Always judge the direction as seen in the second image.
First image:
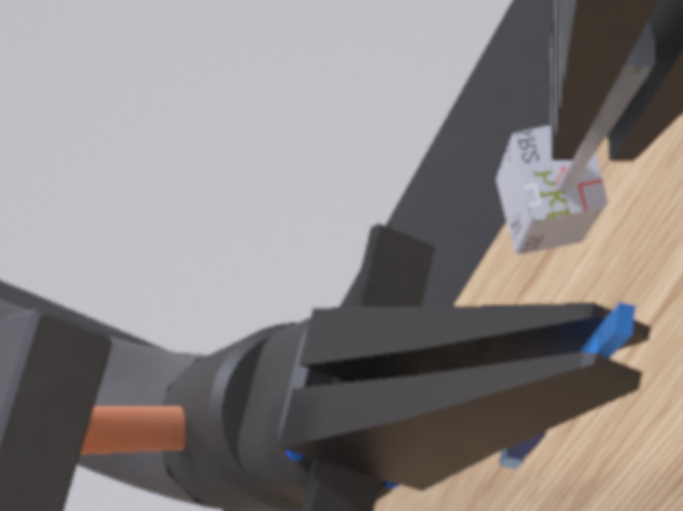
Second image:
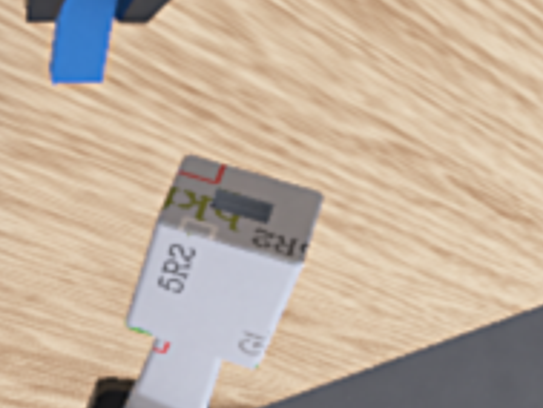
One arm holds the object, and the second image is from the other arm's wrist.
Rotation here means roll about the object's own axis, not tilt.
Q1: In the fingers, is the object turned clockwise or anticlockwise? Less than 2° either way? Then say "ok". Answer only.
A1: Clockwise
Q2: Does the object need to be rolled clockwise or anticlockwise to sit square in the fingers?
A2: Anticlockwise
